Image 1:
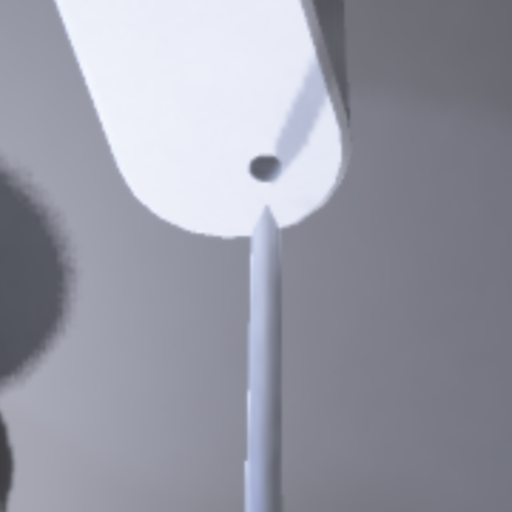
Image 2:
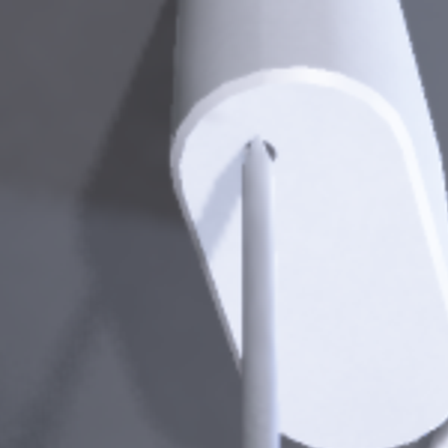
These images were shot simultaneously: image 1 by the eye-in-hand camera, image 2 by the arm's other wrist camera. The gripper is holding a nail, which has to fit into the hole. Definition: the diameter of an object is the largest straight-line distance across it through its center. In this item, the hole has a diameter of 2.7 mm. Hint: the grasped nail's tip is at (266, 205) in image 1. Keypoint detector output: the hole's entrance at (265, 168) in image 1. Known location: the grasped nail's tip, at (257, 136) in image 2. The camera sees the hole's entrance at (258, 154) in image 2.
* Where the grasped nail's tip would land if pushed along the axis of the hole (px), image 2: (257, 125)
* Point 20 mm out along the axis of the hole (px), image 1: (263, 361)
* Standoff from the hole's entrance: 1.2 mm

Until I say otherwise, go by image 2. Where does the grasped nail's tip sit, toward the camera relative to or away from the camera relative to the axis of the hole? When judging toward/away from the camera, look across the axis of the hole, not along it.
Toward

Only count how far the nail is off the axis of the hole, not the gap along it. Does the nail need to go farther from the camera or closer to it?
Farther from the camera, by 2.7 mm.
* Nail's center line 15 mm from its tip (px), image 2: (258, 288)
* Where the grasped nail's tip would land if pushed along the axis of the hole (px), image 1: (266, 196)
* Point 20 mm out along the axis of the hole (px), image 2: (261, 360)
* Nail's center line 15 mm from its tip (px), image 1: (265, 346)

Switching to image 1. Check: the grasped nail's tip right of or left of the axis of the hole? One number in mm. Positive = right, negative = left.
0.1

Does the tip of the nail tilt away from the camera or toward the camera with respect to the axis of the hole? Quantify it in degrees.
0.9° away

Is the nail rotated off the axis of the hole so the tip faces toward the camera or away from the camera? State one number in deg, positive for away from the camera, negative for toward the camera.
0.9
